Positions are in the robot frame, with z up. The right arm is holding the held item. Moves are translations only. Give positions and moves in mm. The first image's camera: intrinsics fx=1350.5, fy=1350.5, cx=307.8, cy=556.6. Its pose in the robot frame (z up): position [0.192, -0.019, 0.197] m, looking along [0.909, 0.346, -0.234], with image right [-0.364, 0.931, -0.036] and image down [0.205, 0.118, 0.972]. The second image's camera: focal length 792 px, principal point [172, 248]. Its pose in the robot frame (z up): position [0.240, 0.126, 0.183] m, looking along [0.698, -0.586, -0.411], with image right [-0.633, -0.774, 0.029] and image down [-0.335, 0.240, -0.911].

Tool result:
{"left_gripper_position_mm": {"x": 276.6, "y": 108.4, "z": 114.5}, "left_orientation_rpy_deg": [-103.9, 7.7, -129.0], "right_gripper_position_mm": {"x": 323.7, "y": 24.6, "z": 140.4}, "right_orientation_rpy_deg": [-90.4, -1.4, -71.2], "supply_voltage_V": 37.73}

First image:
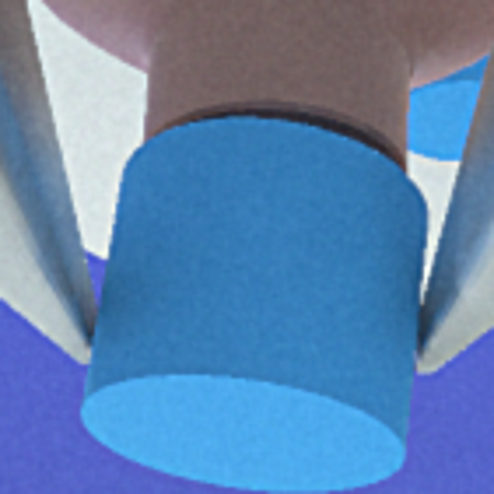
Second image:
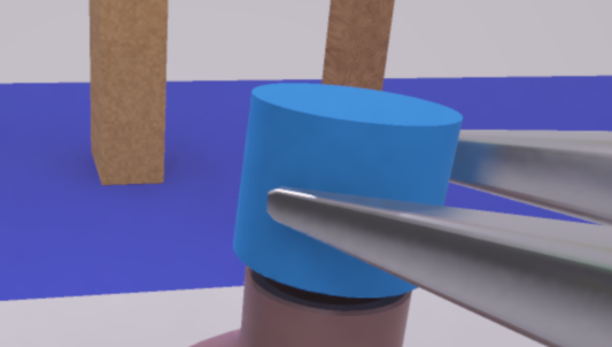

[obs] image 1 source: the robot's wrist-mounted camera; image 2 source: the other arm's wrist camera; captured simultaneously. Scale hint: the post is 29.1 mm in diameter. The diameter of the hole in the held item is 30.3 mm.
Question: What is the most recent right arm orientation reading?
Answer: [-90.4, -1.4, -71.2]
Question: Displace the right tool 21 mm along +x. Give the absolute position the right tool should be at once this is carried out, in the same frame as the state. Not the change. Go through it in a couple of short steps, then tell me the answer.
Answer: Now at {"x": 323.7, "y": 24.6, "z": 140.4}
Move by {"x": 21.0, "y": 0.0, "z": 0.0}
x: 323.7 + 21.0 = 344.7
y: 24.6 + 0.0 = 24.6
z: 140.4 + 0.0 = 140.4
So: {"x": 344.7, "y": 24.6, "z": 140.4}
